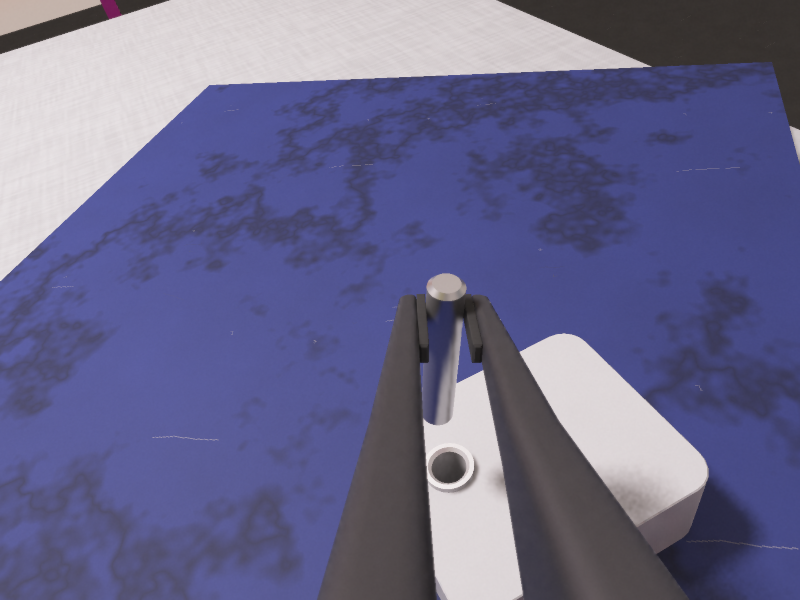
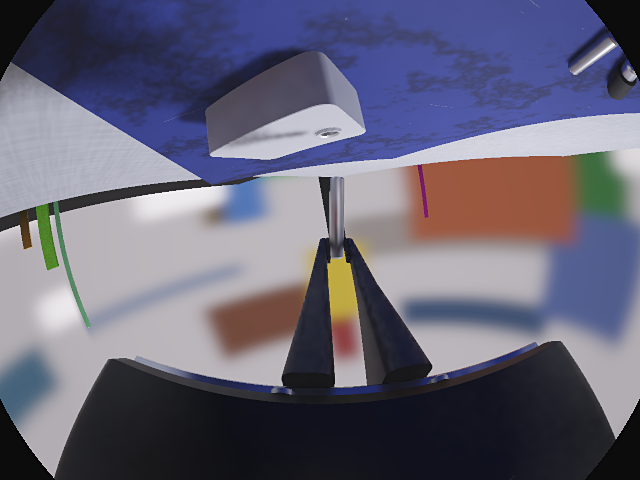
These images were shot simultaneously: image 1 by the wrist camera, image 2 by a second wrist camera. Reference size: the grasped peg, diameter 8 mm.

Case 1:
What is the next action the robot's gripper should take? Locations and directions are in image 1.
Swing the grasped peg's rear end 10° left and 2° away from the camera, pivoting on its leading end. Then guide it straight in.
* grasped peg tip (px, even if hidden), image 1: (436, 414)
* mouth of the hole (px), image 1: (448, 465)
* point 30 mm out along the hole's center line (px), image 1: (434, 402)
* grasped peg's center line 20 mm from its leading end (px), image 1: (440, 364)
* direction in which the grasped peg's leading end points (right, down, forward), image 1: [0.00, 0.71, 0.70]
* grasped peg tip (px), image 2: (337, 177)
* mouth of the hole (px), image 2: (329, 134)
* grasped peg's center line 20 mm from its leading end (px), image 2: (336, 213)
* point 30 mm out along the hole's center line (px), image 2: (338, 186)
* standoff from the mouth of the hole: 25 mm
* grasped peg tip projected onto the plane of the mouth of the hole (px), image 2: (329, 134)
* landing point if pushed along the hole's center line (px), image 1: (448, 465)
